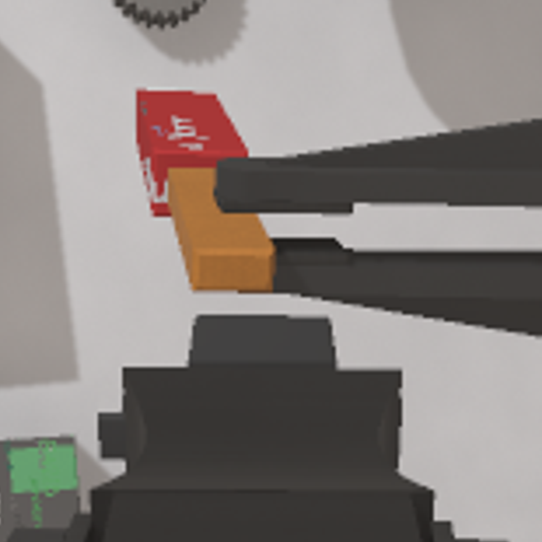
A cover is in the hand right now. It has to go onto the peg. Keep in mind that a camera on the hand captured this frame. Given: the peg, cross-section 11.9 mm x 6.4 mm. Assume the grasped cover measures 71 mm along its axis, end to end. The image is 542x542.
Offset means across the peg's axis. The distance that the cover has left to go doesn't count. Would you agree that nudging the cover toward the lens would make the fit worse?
No

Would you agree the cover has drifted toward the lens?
No

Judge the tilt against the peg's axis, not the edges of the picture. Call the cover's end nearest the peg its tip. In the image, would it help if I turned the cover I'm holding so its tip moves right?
No

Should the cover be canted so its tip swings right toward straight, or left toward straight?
Left

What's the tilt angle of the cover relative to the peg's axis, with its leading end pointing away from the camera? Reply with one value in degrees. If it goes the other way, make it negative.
+3

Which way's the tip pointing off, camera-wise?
Away from the camera.

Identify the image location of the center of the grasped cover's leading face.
[262, 359]

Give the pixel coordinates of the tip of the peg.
[233, 271]

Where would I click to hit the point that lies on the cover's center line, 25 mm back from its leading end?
[262, 436]

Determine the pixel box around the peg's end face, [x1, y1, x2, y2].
[198, 255, 269, 288]

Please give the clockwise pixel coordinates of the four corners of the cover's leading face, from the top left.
[193, 314], [331, 315], [328, 403], [195, 403]

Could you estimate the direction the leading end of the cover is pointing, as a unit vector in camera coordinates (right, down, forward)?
[-0.03, -0.50, 0.87]

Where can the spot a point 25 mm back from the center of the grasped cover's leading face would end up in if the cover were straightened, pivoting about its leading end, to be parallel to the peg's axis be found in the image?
[290, 436]

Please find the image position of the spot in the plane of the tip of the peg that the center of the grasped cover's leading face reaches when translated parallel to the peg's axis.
[241, 303]
